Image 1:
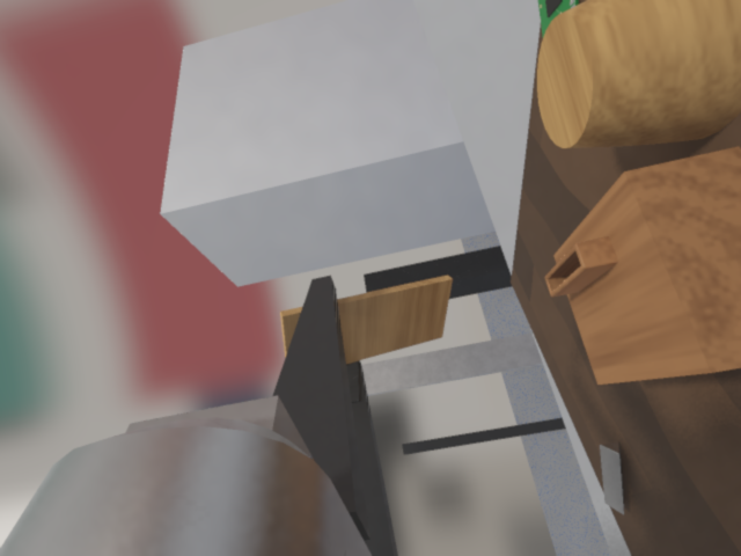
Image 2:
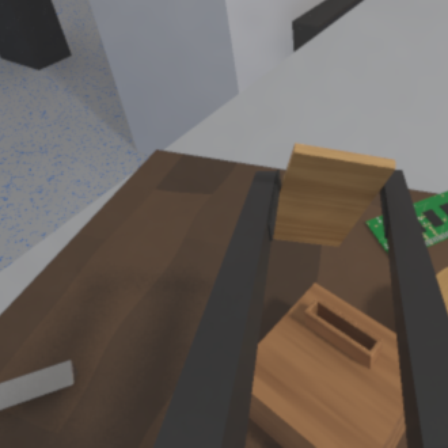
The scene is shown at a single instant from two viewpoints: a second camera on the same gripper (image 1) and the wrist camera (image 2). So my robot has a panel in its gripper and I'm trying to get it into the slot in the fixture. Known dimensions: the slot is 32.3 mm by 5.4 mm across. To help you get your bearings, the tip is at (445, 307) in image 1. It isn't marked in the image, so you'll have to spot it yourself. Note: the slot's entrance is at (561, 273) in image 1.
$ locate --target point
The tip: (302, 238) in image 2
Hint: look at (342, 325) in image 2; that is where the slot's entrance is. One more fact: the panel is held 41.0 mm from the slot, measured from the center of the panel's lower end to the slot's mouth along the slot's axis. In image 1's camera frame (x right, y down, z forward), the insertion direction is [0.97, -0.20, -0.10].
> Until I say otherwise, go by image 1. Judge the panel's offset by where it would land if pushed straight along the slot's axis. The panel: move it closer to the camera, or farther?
Closer
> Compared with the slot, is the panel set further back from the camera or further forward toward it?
Further back
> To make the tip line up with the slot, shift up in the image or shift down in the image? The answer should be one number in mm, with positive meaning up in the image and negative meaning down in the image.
4.2
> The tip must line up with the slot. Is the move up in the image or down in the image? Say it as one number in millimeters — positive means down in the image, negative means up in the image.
-4.2
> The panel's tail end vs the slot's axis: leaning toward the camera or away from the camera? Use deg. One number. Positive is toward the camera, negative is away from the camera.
25.4
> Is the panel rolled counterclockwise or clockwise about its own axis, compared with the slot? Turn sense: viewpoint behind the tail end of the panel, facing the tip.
counterclockwise
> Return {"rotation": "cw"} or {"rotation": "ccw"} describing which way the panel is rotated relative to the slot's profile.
{"rotation": "ccw"}
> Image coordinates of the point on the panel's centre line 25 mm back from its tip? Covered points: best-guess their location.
(391, 320)
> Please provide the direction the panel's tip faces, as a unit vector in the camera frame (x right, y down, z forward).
[0.92, -0.19, 0.34]
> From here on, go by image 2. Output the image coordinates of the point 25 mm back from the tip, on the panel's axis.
(315, 214)
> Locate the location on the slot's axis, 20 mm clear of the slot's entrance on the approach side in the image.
(342, 296)
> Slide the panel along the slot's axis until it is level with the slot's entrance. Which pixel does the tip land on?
(306, 300)
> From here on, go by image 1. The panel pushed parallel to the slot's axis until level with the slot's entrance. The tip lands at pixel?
(545, 287)
